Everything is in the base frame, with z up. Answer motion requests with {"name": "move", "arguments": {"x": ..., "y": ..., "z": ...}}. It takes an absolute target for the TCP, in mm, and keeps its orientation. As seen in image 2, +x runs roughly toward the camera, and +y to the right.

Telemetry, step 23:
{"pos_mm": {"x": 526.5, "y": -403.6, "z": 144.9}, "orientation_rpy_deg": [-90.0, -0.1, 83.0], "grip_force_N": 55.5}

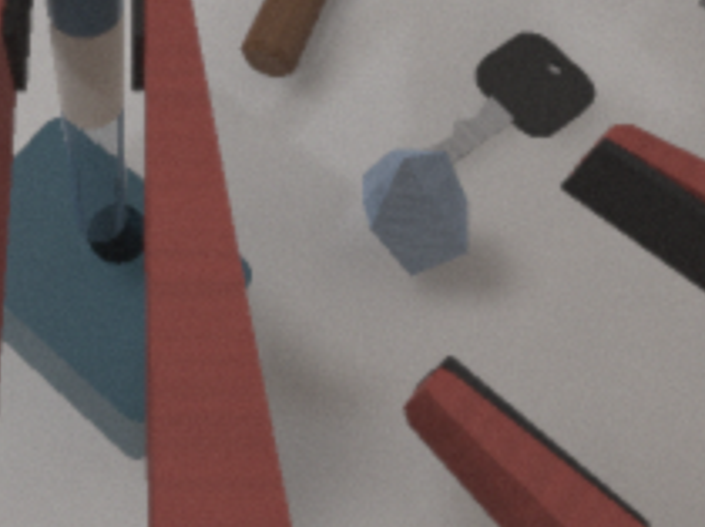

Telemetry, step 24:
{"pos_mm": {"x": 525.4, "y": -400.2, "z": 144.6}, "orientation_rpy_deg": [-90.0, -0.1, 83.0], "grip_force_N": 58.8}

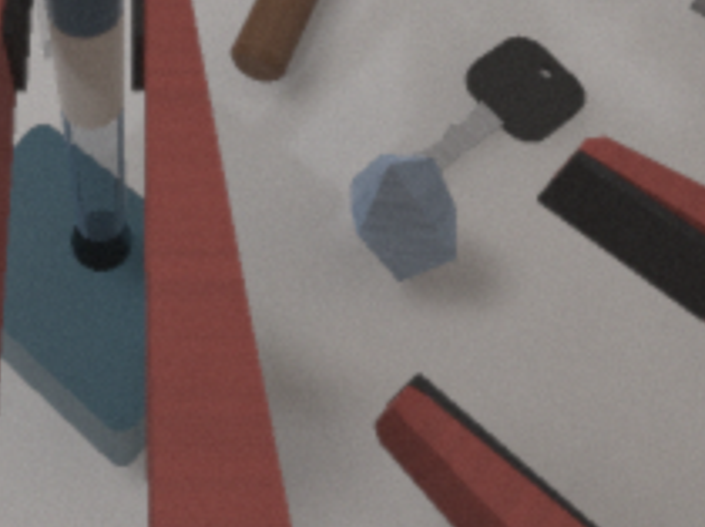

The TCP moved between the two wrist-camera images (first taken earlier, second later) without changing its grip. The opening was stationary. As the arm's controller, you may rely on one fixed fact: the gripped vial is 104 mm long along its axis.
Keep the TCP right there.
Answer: {"name": "move", "arguments": {"x": 525.4, "y": -400.2, "z": 144.6}}

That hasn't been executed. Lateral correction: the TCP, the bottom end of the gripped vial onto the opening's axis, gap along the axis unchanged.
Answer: {"name": "move", "arguments": {"x": 526.2, "y": -400.3, "z": 144.6}}

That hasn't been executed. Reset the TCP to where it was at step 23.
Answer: {"name": "move", "arguments": {"x": 526.5, "y": -403.6, "z": 144.9}}
